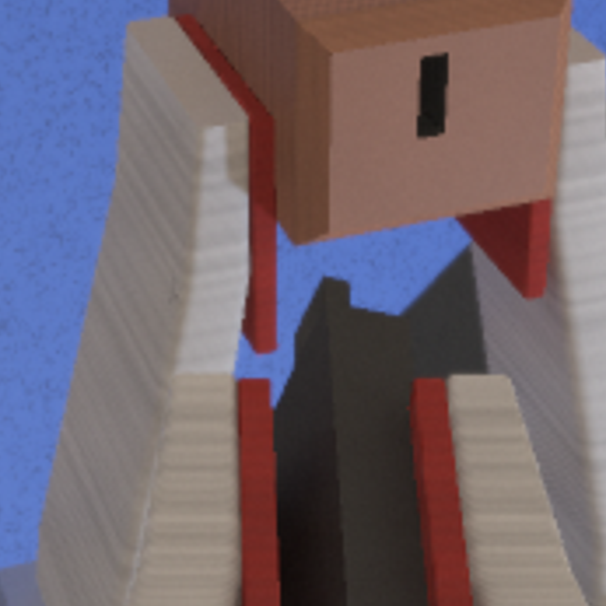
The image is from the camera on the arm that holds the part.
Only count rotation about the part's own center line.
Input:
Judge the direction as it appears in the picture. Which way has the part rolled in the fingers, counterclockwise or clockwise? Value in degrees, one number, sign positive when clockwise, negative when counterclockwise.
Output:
16
